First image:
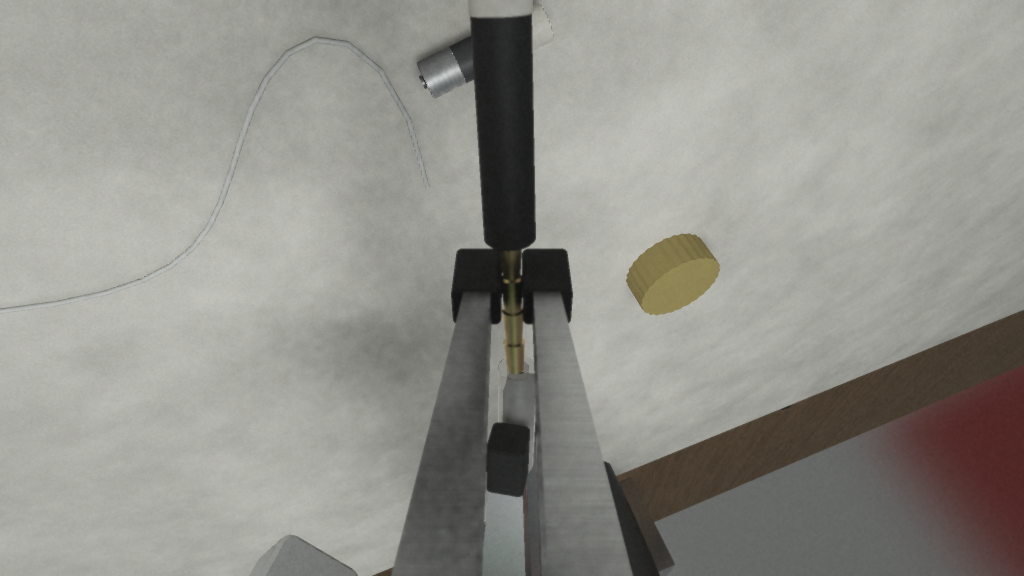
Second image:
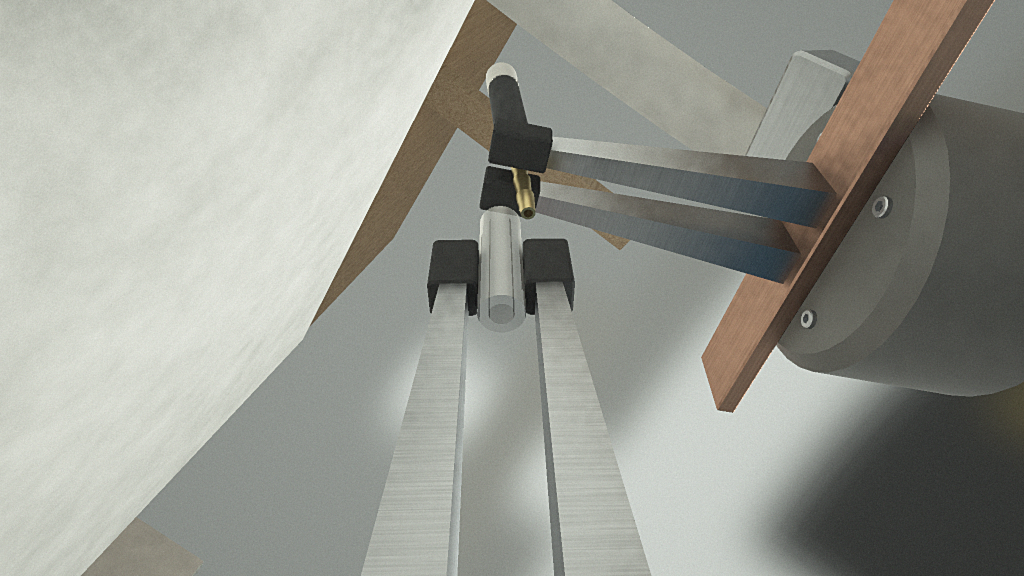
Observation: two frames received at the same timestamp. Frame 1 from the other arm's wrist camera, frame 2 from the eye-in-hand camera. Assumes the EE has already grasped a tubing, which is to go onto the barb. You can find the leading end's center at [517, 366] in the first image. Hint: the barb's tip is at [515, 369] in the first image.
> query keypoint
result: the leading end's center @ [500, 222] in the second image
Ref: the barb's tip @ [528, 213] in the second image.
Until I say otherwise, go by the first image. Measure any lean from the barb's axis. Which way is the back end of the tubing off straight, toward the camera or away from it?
Away from the camera, by 4.7°.
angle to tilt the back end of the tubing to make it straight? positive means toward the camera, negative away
+4.7°
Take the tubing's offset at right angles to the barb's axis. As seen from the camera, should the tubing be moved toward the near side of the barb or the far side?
near
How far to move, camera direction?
7 mm toward the camera.
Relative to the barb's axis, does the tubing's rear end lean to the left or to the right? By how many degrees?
Left, 2.7°
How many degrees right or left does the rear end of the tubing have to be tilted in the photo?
2.7° right.
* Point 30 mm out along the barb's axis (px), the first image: [519, 473]
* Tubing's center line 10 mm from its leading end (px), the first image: [517, 399]
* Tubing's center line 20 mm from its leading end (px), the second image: [501, 276]
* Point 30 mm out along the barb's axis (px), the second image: [545, 301]
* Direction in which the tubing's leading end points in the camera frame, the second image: [-0.02, -0.61, 0.79]
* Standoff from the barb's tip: 4 mm
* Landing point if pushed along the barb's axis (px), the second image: [498, 211]
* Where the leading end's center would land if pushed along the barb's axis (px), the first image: [517, 350]
